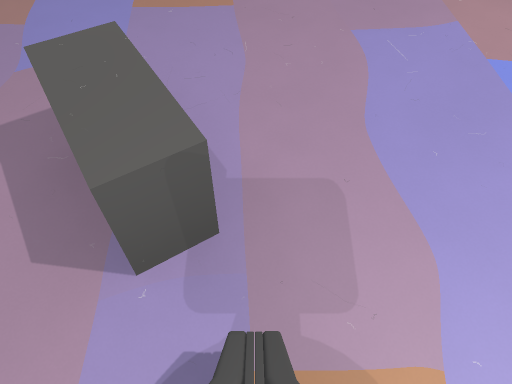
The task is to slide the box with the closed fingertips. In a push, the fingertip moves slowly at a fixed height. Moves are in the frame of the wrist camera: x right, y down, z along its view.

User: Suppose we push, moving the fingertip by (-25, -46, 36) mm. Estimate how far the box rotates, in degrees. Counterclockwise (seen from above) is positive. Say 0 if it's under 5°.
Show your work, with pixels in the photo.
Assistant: The push goes from (254, 373) to (178, 184).
In the photo, it goes mostly up.
The center of mass is at (125, 143). Projected to the push's height, it's at (132, 162).
The push's line passes right of the center of mass.
Pushing up, right of the center of mass, turns it counterclockwise.
Answer: 12
